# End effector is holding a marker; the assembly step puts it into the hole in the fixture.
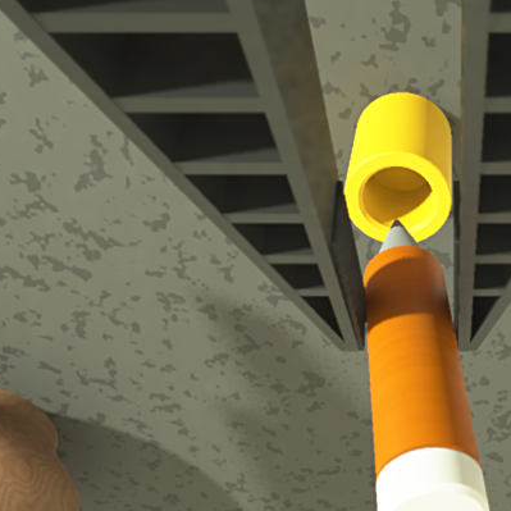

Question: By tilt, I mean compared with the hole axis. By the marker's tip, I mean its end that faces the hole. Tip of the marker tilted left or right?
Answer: Left
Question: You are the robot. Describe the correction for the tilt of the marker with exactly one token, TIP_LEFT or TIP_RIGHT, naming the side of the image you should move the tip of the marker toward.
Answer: TIP_RIGHT
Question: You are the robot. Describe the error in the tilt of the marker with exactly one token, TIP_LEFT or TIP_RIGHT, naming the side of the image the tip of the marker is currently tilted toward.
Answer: TIP_LEFT
